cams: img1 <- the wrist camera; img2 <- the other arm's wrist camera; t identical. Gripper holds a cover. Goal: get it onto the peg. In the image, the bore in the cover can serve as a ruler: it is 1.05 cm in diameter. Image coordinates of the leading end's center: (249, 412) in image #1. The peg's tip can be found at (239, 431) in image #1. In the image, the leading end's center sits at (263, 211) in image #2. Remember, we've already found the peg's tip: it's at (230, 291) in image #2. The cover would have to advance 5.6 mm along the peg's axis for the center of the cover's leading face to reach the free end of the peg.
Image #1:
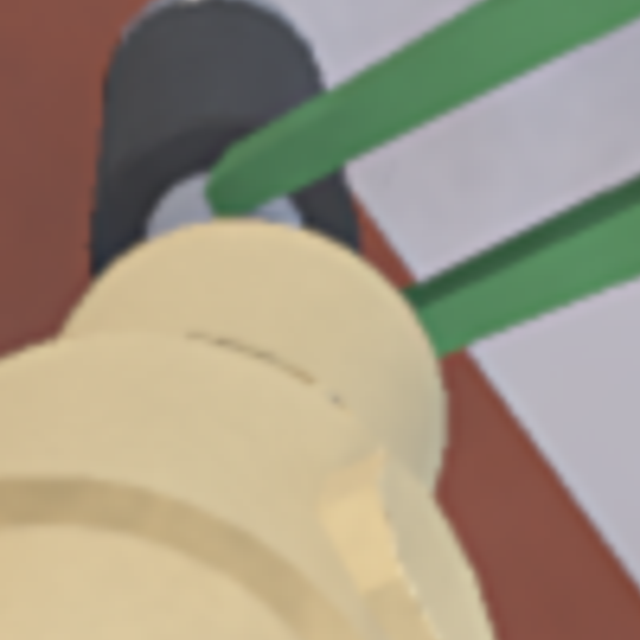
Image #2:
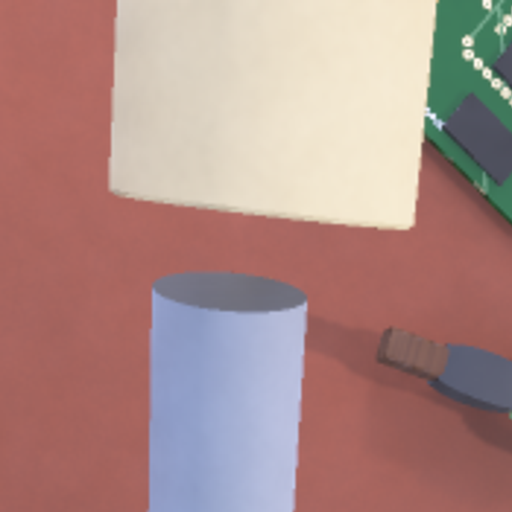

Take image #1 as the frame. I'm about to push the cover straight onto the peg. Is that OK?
No. Swing the cover's tail end 9.4° right and 3.7° up in the image, pivoting on its leading end. Shift the cover 0.2 cm down in the image. Then guide it straight on.
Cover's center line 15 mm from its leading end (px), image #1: (202, 518)
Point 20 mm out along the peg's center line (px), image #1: (248, 546)
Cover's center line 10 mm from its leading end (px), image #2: (275, 42)
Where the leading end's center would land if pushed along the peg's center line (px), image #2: (258, 299)
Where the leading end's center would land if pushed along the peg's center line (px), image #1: (247, 383)

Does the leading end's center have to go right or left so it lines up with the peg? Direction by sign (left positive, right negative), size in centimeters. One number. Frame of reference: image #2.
0.2

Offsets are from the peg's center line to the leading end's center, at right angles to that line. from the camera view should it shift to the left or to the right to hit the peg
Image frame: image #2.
to the left

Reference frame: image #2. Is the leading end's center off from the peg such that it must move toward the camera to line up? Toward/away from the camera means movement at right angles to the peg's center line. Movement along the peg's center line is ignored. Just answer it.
No
